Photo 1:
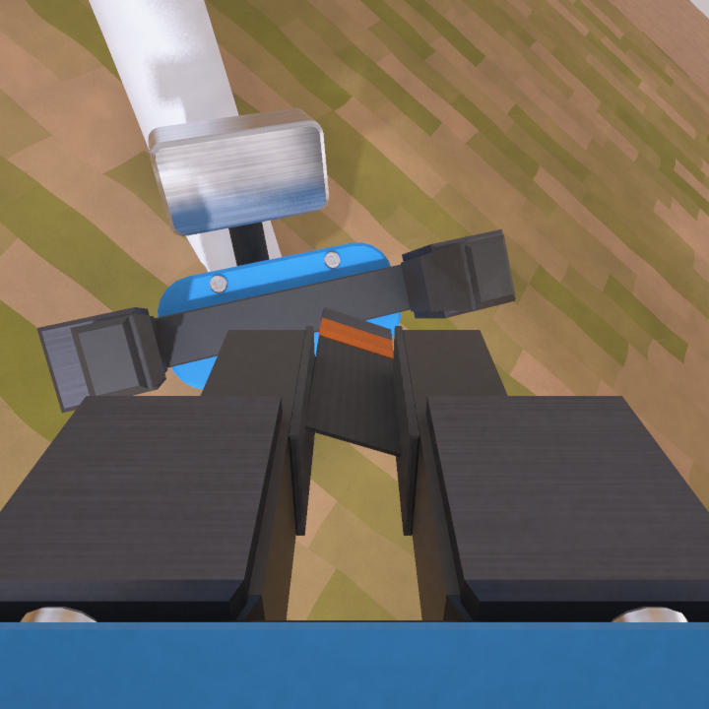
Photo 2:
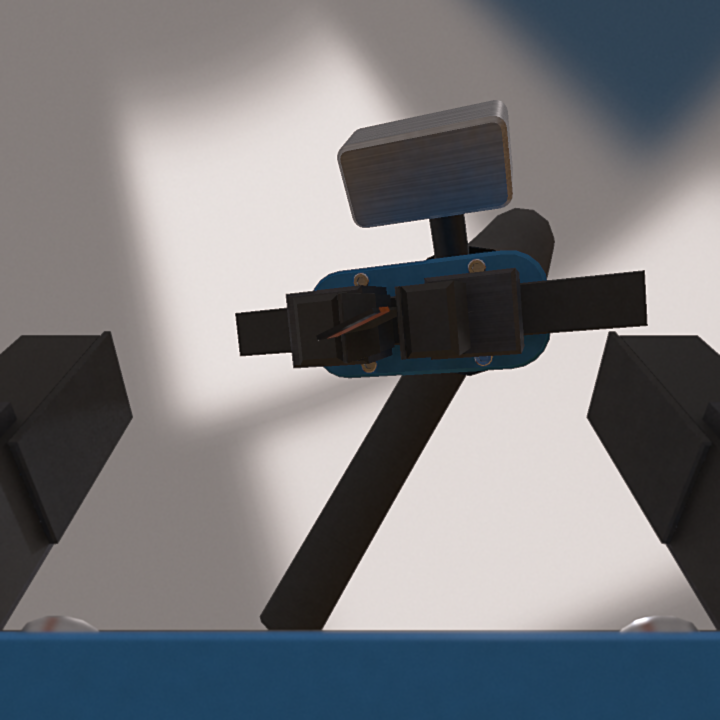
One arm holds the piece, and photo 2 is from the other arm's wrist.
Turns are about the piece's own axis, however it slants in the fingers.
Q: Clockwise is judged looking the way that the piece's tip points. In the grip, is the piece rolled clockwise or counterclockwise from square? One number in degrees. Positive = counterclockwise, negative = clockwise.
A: -20

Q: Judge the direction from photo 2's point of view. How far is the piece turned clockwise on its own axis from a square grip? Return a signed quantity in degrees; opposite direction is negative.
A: -20

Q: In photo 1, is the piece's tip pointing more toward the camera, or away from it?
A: Away

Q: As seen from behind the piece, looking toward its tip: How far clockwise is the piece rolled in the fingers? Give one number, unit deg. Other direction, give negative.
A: 20

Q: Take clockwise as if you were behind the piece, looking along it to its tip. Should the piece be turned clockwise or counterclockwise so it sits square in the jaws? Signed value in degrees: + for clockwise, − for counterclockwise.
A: -20
